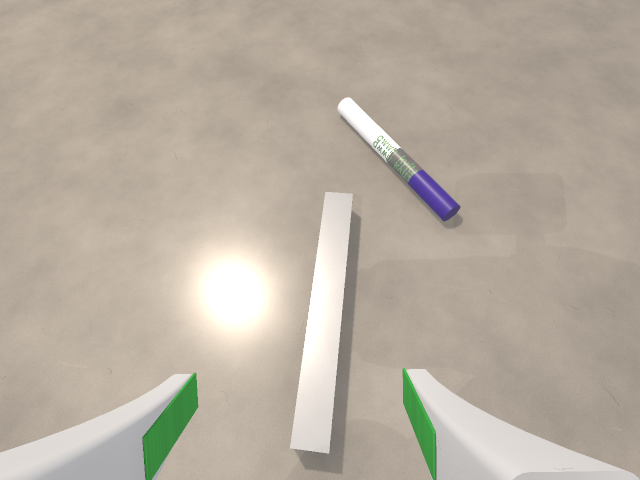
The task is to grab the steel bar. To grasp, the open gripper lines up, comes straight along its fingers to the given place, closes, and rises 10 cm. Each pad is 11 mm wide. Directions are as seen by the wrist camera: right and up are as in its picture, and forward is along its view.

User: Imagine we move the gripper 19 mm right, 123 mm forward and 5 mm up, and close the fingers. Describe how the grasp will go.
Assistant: It's held firmly, and lifts cleanly.

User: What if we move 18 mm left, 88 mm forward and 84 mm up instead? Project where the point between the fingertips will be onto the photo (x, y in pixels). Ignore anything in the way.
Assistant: (275, 171)

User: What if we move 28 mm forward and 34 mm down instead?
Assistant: (303, 447)
